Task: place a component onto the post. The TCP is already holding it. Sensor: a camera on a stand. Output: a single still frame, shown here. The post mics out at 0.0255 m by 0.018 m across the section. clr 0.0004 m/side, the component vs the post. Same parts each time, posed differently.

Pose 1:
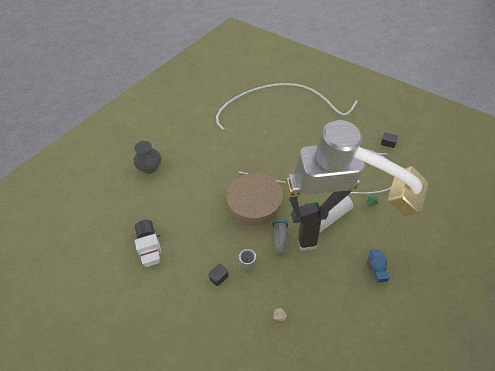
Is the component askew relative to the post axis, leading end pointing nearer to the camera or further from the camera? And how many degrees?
11° nearer

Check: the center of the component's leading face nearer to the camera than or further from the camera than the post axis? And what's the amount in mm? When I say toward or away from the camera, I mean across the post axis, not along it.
24.0 mm nearer

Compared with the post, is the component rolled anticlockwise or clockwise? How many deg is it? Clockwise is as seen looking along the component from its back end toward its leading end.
2° anticlockwise

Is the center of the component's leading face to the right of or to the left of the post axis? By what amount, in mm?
1.8 mm left

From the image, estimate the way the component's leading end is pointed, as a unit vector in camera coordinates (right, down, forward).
[0.28, 0.76, 0.59]

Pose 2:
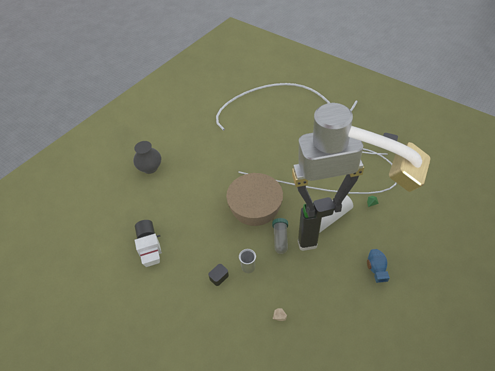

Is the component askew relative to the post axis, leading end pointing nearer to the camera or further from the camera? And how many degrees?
1° nearer

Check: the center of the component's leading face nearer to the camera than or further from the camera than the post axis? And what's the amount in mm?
5.0 mm nearer

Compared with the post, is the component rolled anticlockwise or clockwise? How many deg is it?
8° anticlockwise

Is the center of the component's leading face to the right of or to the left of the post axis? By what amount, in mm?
16.7 mm right

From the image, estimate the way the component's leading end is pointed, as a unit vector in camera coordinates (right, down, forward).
[-0.02, 0.63, 0.78]

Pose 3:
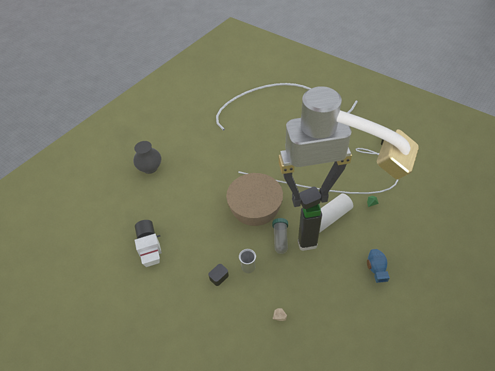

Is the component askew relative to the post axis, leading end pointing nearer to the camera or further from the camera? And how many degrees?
10° further

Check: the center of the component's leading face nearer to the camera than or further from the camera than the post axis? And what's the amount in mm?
2.6 mm nearer

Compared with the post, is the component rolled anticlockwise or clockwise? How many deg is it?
13° anticlockwise

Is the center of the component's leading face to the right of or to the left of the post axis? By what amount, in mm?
5.2 mm left

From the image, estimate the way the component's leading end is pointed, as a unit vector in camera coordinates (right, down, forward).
[0.11, 0.47, 0.87]

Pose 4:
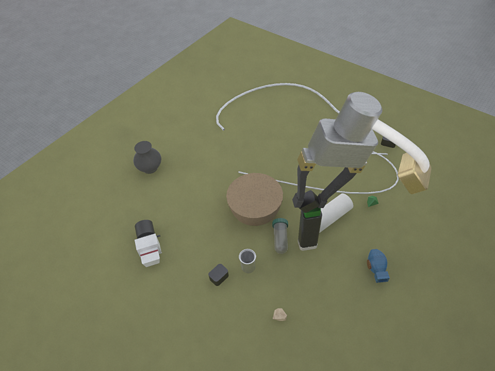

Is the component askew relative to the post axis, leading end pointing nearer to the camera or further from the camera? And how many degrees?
12° further

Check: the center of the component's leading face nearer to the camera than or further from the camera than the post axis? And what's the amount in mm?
1.5 mm nearer

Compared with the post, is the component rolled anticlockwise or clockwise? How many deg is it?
0°

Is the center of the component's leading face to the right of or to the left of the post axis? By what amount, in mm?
3.5 mm left

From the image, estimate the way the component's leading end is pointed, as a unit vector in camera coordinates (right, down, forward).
[0.56, 0.45, 0.70]

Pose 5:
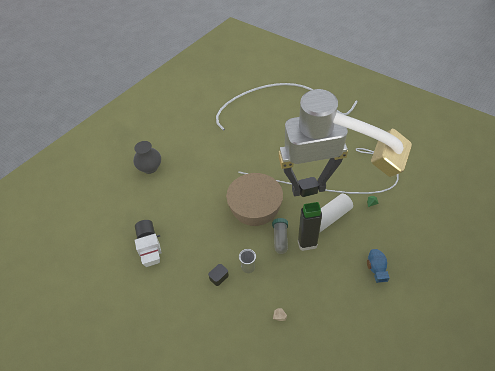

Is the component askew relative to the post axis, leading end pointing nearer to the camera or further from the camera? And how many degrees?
7° nearer

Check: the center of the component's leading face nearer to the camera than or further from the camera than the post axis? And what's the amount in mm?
27.5 mm further

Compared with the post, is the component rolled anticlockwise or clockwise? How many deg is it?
8° anticlockwise

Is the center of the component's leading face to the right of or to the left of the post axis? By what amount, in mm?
10.3 mm left

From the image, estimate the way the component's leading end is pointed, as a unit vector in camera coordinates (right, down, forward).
[0.04, 0.71, 0.71]

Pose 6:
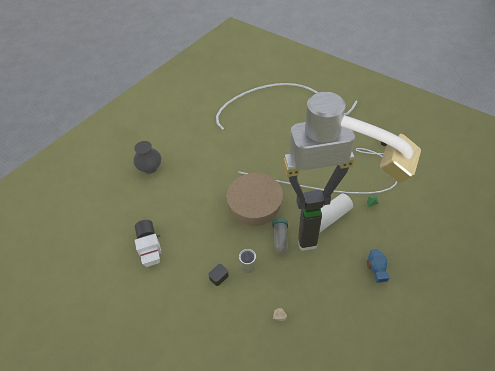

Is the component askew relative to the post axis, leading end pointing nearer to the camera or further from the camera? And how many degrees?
0°

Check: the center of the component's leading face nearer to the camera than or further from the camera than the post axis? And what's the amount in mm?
0.0 mm

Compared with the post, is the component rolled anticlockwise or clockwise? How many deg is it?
0°

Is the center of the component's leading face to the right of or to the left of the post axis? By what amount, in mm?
0.0 mm

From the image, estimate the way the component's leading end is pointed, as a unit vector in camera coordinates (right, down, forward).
[0.05, 0.62, 0.78]

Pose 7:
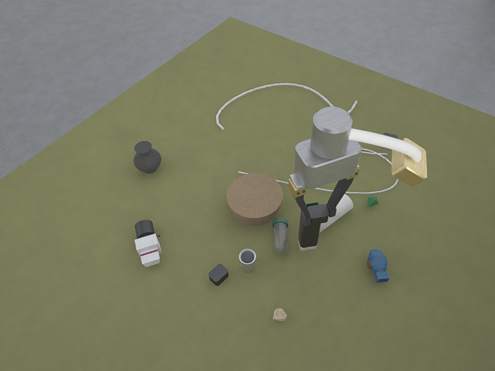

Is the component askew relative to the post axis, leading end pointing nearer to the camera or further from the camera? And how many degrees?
0°

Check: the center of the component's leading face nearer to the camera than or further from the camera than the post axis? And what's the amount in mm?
24.6 mm nearer

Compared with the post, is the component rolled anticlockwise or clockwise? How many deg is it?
0°

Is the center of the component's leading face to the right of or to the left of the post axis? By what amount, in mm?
9.7 mm right

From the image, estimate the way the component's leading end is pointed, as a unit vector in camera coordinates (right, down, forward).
[0.05, 0.62, 0.78]

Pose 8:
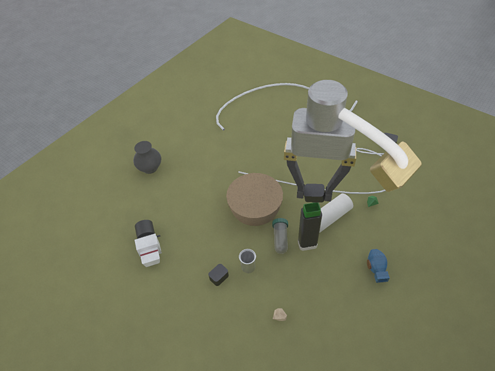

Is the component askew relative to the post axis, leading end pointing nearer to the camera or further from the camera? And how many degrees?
7° further

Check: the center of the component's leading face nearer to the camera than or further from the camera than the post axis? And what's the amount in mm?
2.1 mm further

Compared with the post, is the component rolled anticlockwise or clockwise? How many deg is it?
19° clockwise

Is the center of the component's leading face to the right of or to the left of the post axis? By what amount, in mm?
2.0 mm right

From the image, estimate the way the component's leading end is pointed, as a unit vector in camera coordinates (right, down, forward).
[0.22, 0.54, 0.81]
